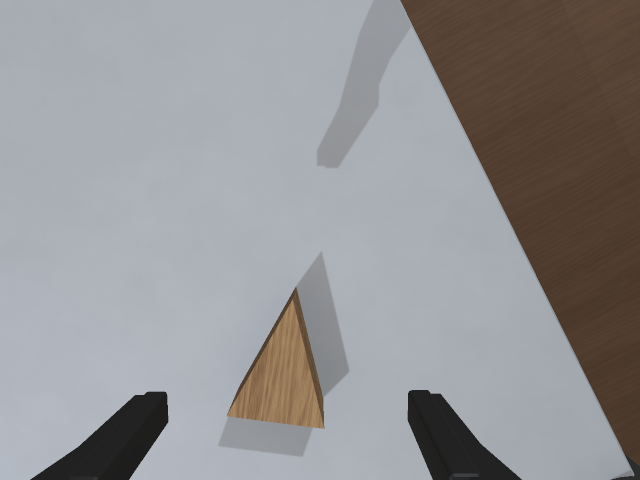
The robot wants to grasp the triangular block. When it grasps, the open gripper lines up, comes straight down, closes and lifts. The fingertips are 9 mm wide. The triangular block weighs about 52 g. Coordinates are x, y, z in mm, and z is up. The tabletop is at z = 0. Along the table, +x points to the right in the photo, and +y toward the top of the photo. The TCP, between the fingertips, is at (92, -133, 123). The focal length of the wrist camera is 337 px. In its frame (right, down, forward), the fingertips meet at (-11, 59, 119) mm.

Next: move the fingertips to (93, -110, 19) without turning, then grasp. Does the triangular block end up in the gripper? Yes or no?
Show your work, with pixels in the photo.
Open fingertips: (238, 279) and (367, 279)
Their height above the table: 19 mm
Way in: clear.
Between the pads: nothing. They close 5 mm to the side of it.
Answer: No

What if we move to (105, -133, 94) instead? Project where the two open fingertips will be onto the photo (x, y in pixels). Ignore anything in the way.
(227, 367) and (419, 366)

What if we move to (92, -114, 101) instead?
(189, 332) and (394, 331)
